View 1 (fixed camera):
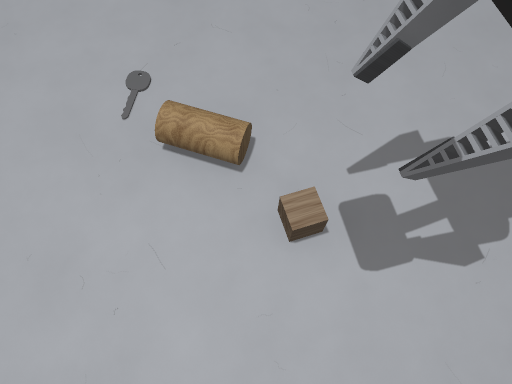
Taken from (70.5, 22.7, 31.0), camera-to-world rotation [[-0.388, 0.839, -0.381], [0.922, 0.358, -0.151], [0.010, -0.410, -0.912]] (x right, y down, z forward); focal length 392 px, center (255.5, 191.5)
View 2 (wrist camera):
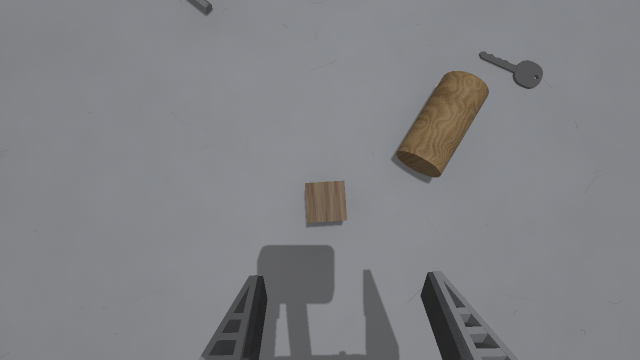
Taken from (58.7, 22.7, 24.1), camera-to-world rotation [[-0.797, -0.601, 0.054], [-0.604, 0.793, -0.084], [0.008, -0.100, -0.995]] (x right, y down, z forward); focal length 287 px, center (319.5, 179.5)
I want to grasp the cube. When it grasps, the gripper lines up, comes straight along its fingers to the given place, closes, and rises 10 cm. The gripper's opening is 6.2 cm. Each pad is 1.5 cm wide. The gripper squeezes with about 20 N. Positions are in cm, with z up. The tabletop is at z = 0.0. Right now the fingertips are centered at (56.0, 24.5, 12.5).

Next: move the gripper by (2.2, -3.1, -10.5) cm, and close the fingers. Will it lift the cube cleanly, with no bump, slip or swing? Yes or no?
Yes

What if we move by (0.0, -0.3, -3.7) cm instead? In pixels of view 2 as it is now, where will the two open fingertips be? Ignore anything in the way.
(281, 263) and (400, 261)

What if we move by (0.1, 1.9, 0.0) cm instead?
(234, 326) and (394, 322)
